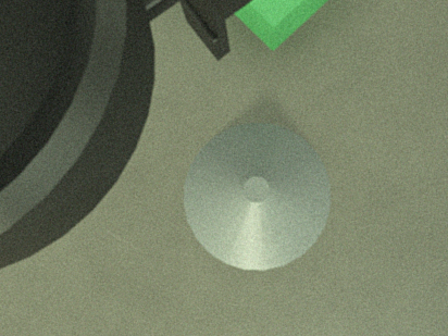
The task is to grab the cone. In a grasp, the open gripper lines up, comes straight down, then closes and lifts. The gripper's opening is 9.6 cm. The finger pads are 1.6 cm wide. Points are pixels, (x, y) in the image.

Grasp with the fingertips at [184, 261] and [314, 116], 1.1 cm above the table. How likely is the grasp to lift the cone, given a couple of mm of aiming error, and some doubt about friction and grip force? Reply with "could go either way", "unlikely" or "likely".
unlikely
